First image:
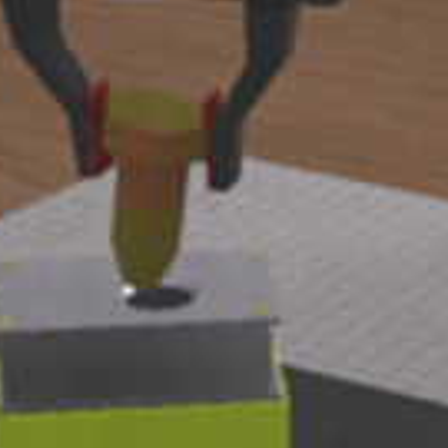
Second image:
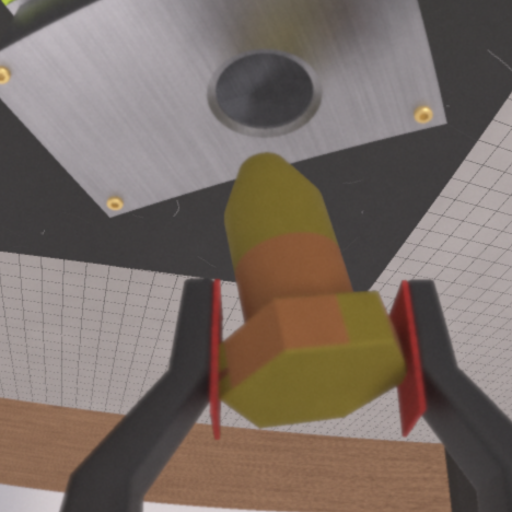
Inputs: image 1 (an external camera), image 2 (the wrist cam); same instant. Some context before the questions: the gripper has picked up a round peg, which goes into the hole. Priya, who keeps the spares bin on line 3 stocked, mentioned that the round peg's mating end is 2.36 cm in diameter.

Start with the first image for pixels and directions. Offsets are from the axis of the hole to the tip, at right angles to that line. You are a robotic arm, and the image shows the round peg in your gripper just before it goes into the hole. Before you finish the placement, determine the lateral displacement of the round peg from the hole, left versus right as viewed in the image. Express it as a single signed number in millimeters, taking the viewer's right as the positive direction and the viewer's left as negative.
-6.1 mm

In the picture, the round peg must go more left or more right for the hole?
More right

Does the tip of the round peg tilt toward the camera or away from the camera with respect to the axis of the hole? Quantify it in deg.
3 degrees away

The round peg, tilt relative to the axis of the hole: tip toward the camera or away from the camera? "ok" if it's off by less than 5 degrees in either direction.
ok

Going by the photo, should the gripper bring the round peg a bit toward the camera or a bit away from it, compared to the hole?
A bit away from the camera, 14.0 mm.

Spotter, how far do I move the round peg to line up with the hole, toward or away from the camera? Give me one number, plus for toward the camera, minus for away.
-14.0 mm

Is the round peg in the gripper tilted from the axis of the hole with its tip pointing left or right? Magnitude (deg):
10 degrees left
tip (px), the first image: (140, 282)
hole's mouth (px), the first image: (159, 295)
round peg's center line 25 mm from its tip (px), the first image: (148, 213)
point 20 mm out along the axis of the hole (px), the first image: (155, 240)
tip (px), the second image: (262, 170)
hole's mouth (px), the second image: (264, 95)
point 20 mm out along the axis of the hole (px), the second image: (266, 152)
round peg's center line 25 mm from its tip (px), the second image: (283, 248)
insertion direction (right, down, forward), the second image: [0.00, -0.86, 0.52]
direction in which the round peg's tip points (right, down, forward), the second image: [-0.17, -0.84, 0.52]
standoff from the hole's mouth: 10.6 mm
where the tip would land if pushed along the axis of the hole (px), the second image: (262, 141)
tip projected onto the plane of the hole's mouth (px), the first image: (142, 311)
